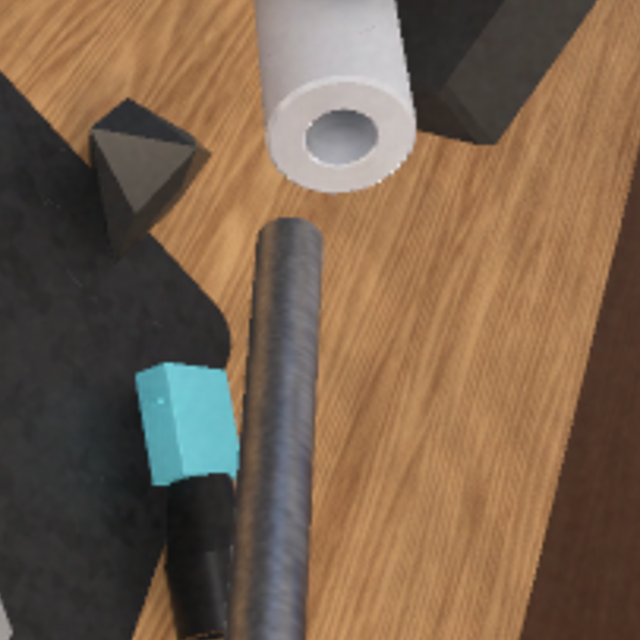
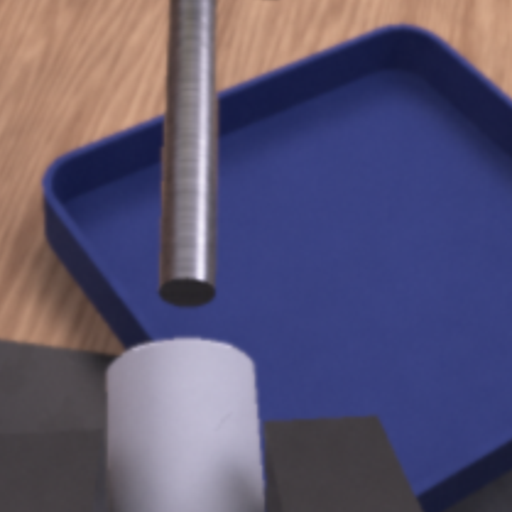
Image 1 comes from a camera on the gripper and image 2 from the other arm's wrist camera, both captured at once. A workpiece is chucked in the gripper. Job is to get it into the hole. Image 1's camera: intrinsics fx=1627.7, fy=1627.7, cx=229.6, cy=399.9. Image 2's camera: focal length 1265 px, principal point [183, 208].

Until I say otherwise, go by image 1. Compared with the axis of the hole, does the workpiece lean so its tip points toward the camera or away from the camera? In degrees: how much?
away, 1°
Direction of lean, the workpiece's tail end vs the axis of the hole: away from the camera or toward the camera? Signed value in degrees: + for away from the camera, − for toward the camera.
-1
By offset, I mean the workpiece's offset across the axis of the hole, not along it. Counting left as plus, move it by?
-4.9 mm
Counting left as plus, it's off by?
4.9 mm
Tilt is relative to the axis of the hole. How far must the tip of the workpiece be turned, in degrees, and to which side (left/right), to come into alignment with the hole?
6 degrees, left
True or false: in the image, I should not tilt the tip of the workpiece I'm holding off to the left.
False
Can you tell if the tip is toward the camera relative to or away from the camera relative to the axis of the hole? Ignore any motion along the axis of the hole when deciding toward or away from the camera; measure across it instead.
away
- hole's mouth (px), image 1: [341, 139]
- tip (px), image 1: [290, 241]
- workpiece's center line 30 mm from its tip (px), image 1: [270, 555]
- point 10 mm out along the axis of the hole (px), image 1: [352, 223]
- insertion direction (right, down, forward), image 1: [-0.04, -0.75, 0.66]
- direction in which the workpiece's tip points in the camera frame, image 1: [0.07, -0.75, 0.66]
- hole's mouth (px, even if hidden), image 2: [180, 368]
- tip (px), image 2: [187, 292]
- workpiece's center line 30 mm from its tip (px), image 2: [191, 47]
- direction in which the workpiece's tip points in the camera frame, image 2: [-0.02, 0.82, -0.58]
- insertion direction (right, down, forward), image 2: [0.05, 0.86, -0.51]
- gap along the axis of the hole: 9.5 mm
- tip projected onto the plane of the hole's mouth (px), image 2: [192, 390]
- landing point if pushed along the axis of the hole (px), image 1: [282, 161]
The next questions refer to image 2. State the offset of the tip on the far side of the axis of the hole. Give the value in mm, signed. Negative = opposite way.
5.1
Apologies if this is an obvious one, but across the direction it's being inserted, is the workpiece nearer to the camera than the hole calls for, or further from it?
further
